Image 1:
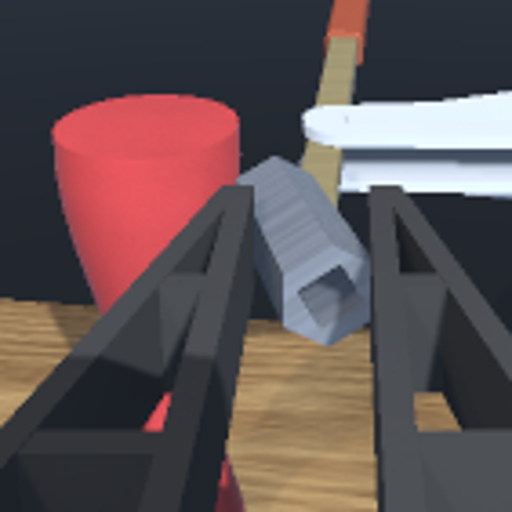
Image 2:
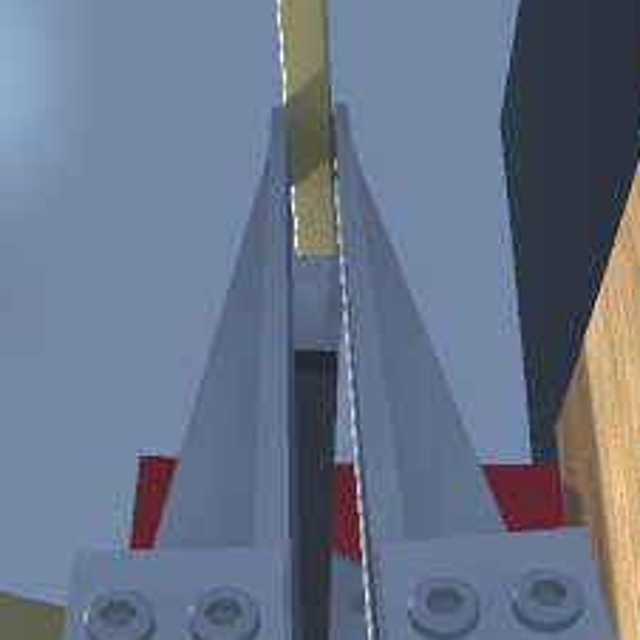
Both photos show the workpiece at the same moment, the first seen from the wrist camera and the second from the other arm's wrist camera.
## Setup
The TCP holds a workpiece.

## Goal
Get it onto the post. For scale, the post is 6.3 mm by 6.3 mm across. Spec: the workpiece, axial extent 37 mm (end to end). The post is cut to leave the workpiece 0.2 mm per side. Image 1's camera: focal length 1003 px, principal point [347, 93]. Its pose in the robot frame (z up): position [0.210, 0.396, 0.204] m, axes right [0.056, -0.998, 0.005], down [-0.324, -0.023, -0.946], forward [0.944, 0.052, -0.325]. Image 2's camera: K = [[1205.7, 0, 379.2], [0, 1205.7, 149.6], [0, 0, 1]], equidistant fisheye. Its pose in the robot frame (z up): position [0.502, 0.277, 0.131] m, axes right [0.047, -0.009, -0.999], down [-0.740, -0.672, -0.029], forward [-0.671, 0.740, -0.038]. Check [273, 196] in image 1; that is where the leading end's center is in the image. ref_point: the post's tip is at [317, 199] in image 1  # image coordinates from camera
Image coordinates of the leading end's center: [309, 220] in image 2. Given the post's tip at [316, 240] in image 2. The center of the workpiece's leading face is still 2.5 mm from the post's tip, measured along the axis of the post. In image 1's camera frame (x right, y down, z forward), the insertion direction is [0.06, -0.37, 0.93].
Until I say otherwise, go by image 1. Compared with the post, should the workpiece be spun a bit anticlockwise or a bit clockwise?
clockwise
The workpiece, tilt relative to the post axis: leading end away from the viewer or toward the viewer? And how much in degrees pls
11° away
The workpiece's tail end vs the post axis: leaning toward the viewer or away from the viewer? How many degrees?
11° toward
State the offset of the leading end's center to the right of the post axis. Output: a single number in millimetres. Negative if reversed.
-7.1
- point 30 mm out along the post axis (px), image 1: [299, 300]
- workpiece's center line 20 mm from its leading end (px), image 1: [301, 244]
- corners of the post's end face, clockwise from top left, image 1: [297, 181], [336, 182], [336, 216], [298, 215]
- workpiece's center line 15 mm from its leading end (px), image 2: [302, 298]
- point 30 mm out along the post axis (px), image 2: [324, 356]
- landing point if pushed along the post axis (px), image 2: [308, 209]
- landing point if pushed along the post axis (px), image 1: [275, 189]
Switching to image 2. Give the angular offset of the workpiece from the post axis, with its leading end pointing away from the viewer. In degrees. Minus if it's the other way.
18
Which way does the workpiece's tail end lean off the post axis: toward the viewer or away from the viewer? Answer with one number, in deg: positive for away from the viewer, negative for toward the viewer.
-18
